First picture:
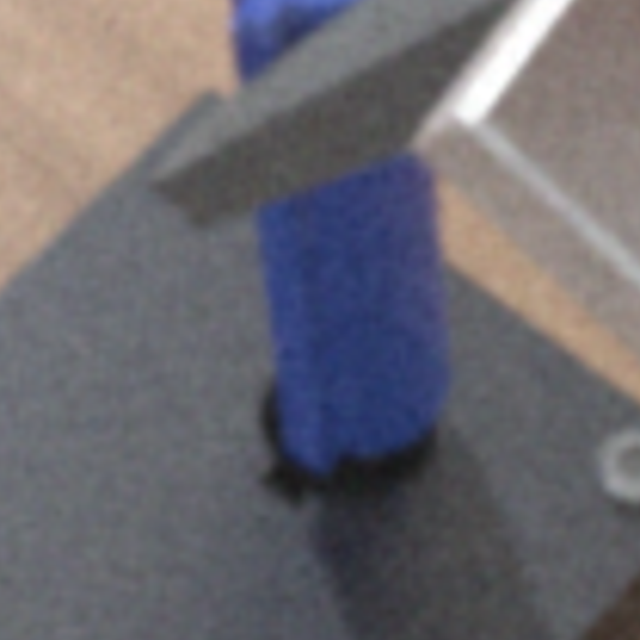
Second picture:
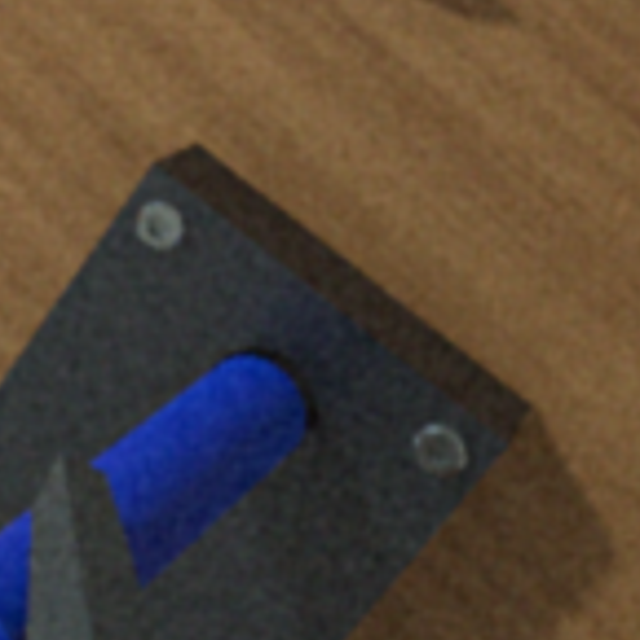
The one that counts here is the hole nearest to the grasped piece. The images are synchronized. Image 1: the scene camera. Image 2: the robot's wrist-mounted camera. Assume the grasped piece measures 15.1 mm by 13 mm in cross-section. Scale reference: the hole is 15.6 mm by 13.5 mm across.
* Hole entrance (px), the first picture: (351, 417)
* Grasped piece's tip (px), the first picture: (366, 381)
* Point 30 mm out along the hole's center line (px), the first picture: (380, 206)
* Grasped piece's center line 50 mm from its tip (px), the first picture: (332, 52)
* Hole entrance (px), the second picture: (260, 405)
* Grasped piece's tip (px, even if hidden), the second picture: (256, 406)
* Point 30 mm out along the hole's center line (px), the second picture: (174, 485)
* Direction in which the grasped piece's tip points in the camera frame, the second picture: [0.53, -0.18, 0.83]
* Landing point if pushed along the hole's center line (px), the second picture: (266, 397)
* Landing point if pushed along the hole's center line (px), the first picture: (363, 406)
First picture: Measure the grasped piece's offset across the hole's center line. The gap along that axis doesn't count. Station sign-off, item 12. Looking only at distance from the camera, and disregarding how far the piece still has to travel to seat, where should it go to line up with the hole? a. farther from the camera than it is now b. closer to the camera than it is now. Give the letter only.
b
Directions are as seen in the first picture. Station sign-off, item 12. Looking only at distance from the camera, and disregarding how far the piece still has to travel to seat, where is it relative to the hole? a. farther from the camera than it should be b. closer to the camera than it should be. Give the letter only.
a
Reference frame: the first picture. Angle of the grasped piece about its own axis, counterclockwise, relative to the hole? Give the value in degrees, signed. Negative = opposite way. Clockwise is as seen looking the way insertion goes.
7.3
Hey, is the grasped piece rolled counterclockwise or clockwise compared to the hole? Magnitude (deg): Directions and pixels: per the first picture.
Counterclockwise, 7.3°
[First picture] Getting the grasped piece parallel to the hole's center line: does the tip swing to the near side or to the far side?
Near side
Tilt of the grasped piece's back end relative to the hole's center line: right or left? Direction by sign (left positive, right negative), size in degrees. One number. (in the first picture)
6.3
